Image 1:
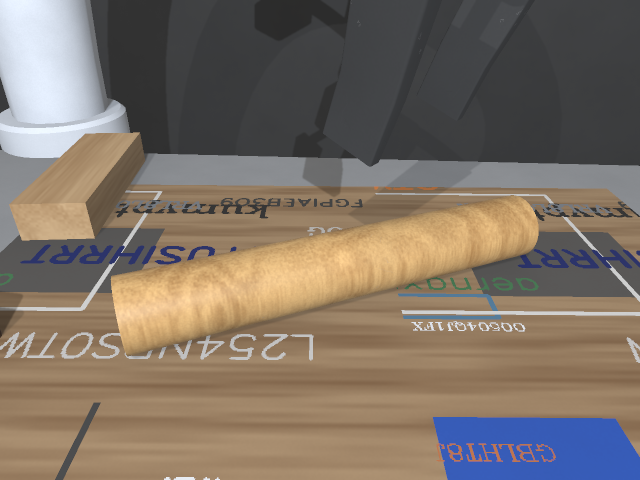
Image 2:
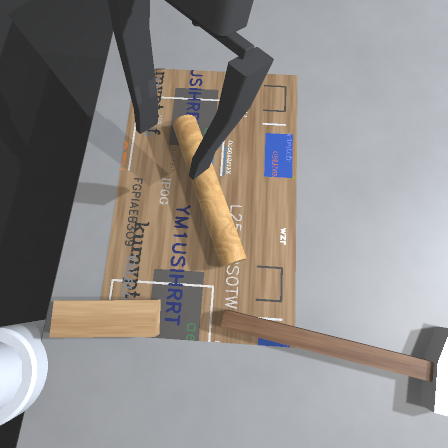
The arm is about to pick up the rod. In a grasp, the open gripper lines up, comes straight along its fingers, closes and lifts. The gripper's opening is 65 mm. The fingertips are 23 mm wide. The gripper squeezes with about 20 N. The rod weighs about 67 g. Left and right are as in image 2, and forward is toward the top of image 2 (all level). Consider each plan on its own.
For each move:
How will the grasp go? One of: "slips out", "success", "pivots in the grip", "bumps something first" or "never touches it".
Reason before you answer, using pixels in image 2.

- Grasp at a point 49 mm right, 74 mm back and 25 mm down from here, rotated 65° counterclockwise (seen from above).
Open fingertips: (192, 240) and (252, 216)
Their height above the table: 37 mm
Way in: clear.
Between the pads: nothing. They close 5 mm short of it.
Answer: never touches it

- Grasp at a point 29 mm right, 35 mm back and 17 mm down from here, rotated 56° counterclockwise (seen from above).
Open fingertips: (171, 196) and (233, 180)
Their height above the table: 45 mm
Way in: clear.
Between the pads: nothing. They close 13 mm short of it.
Answer: never touches it

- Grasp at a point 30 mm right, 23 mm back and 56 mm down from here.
Open fingertips: (186, 172) and (227, 208)
Their height above the table: 6 mm
Way in: a finger hits the rod at (194, 150).
Answer: bumps something first

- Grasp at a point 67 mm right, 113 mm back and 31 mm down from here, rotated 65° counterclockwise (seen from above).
Open fingertips: (210, 280) and (270, 254)
Their height above the table: 31 mm
Way in: clear.
The fingers overlap it by 2 mm from their tips.
They meet a corner or a slope.
That's too steep for friction to hold.
Answer: slips out

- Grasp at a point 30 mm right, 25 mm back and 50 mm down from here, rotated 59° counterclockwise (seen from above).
Open fingertips: (178, 198) and (233, 181)
Their height above the table: 12 mm
Way in: clear.
The fingers overlap it by 22 mm from their tips.
Width at the pads: 28 mm
Once gripped, the pads press on it head-on.
Weight: about 67 g
Center of mass: (207, 188)
The pads can hold that.
Answer: success

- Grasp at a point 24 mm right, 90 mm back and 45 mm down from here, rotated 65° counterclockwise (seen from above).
Open fingertips: (170, 259) and (227, 235)
Their height above the table: 18 mm
Way in: a finger hits the rod at (222, 219).
Answer: bumps something first
